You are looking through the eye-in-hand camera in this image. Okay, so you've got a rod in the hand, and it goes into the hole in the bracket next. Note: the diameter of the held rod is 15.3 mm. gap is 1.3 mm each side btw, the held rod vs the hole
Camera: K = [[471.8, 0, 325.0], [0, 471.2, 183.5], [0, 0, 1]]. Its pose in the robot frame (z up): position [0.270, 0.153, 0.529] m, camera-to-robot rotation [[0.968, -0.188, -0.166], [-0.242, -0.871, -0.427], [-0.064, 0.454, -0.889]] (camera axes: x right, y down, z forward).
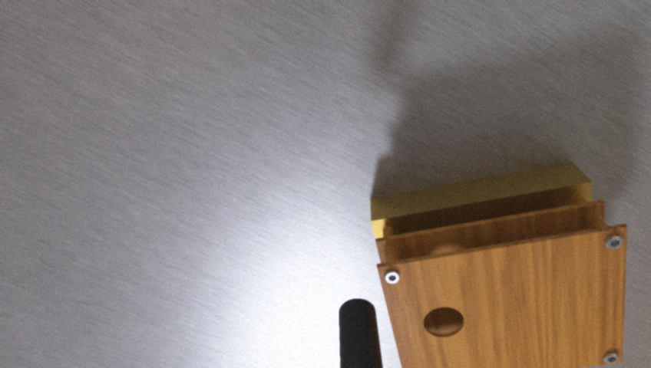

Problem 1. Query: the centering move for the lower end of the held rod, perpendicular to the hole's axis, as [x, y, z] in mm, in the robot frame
[33.8, -25.5, 0.0]

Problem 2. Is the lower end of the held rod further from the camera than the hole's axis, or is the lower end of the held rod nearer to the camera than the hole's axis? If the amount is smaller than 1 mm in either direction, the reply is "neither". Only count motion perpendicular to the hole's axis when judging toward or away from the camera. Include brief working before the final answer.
Tip at x=357, y=312, hole at x=443, y=322
Gap along the axis ≈ 14.4 mm
Pushed straight in, it lands at x=357, y=289
Its miss has a component of 39.4 px nearer to the camera
Scale that way ≈ 1.75 px/mm
Offset = 39.4 / 1.75 = 22.5 mm
Answer: nearer

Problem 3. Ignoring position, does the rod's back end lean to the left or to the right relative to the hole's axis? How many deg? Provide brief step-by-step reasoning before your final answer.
Tip at x=357, y=312
20 mm back along its center line: x=360, y=350
If it were straight, that would be at x=356, y=350
The difference has a component of 3.1 px to the right
At about 2.69 px/mm, that's 3.1 / 2.69 = 1.2 mm
Its back end leans asin(1.2 / 20) = 3° that way, so its tip points to the left
Answer: right, 3°

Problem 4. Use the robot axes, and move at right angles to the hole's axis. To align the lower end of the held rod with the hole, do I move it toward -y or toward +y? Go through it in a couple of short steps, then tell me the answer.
Move to the right ≈ 35.9 mm, along [1.00, -0.09, 0.00]
Move further from the camera ≈ 22.5 mm, along [-0.09, -1.00, 0.00]
y: 35.9 × -0.09 + 22.5 × -1.0 = -25.7 mm
Answer: -y
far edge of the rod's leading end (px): x=359, y=326
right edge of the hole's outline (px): x=464, y=321
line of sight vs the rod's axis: 42°
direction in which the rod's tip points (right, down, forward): [0.01, -0.45, 0.89]
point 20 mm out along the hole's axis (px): x=451, y=357
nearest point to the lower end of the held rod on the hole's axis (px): x=449, y=346
